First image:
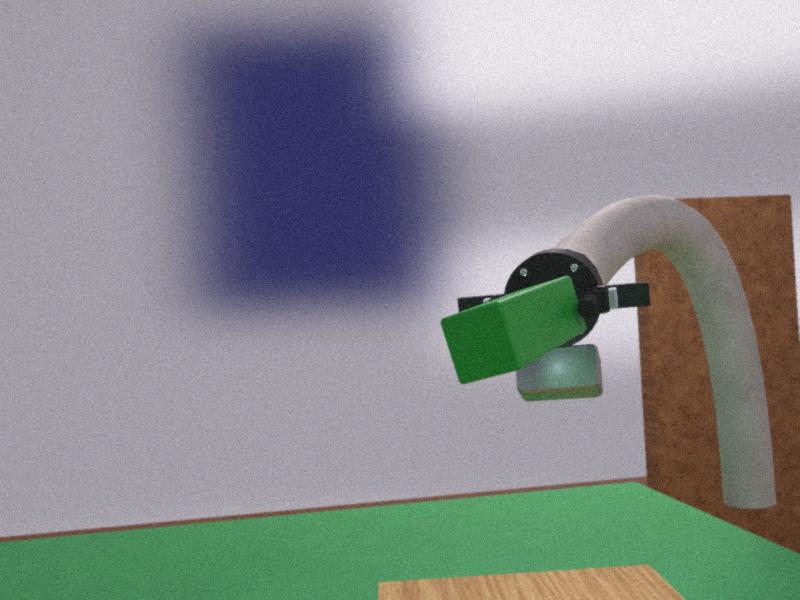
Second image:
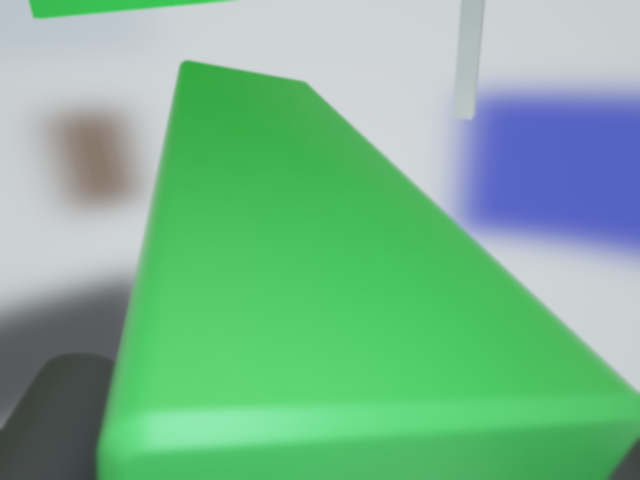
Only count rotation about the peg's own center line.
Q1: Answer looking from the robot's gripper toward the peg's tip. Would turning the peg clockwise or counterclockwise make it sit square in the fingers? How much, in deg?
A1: Counterclockwise, 13 degrees

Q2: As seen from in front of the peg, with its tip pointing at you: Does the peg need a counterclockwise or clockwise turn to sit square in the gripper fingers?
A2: Clockwise

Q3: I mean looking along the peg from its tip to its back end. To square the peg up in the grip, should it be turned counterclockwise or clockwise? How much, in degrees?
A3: Clockwise, 13 degrees

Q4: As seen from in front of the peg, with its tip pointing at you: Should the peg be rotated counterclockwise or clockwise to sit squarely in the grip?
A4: Clockwise
